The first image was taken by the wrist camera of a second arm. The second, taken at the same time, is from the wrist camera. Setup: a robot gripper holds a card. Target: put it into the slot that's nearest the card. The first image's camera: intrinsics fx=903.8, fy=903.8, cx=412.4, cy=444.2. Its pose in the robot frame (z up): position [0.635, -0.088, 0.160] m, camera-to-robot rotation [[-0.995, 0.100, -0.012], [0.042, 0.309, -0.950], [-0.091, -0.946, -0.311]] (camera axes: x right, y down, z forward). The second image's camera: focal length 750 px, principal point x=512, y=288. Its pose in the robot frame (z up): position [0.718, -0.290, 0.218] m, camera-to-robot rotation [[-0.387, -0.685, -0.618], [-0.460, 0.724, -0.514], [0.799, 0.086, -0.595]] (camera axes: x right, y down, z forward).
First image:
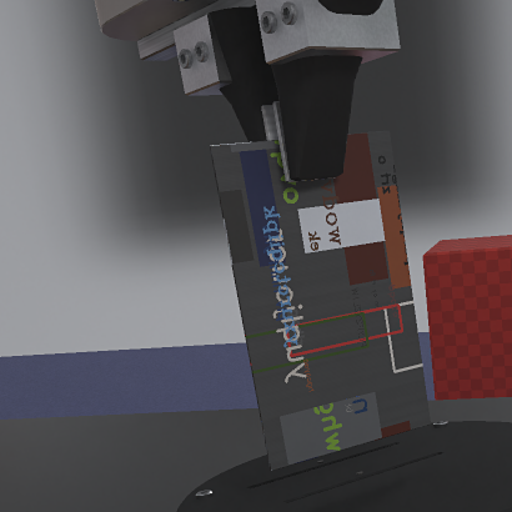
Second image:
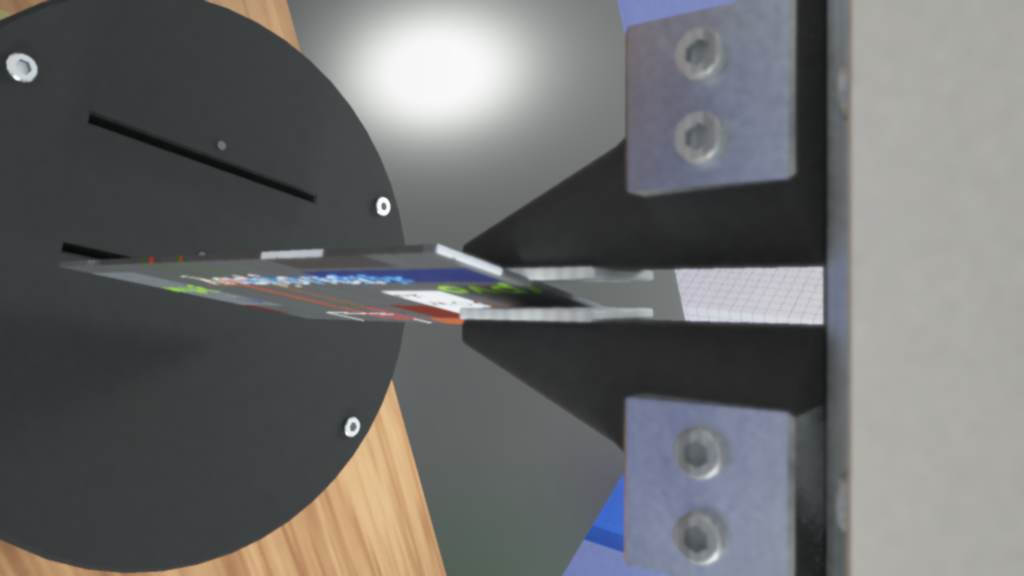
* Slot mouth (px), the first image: x=367, y=475
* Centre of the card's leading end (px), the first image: x=354, y=446
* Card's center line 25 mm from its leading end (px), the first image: x=340, y=361
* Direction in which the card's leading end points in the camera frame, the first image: [0.14, 0.96, 0.24]
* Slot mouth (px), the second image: x=197, y=276
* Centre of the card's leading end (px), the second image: x=201, y=294
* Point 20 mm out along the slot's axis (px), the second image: x=254, y=274
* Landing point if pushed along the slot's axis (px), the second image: x=170, y=293
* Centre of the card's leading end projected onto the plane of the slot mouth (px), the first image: x=360, y=483

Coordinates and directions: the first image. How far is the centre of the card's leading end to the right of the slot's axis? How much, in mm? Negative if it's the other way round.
-2

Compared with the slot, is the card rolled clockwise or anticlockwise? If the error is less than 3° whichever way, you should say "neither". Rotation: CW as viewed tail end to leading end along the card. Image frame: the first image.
neither

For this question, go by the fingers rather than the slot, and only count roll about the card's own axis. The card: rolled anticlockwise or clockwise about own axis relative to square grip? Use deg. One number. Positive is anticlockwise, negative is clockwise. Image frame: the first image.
-11

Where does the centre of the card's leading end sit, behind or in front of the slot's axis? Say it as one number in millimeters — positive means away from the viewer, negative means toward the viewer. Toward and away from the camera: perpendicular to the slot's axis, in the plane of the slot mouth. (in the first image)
-7

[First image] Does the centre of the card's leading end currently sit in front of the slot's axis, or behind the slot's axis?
In front

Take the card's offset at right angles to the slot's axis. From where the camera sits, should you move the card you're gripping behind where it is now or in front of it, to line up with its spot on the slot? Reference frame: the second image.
Behind

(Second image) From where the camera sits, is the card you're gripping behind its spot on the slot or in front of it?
In front
